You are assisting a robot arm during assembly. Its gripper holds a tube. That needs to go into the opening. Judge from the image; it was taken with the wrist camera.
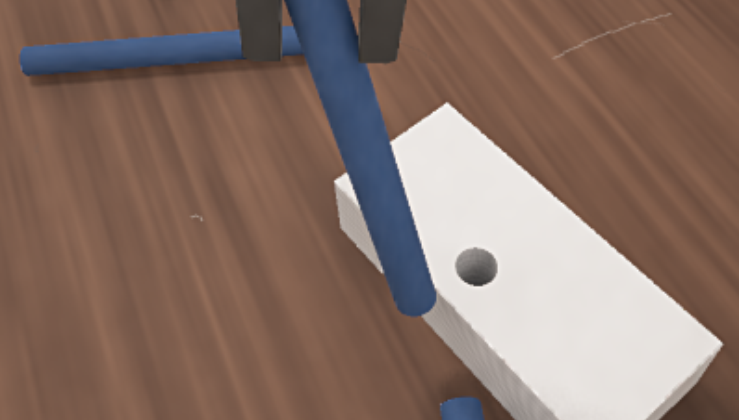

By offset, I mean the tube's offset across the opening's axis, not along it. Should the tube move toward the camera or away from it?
away
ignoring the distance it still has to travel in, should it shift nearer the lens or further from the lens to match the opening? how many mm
further from the lens, 11 mm
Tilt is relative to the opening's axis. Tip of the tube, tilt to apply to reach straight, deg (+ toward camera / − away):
-7°
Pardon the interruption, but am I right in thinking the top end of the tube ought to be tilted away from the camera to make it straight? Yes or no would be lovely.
No
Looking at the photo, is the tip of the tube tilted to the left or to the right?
To the right.
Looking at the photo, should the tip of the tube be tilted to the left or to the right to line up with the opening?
To the left.
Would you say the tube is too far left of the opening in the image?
Yes
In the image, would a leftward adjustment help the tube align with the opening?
No
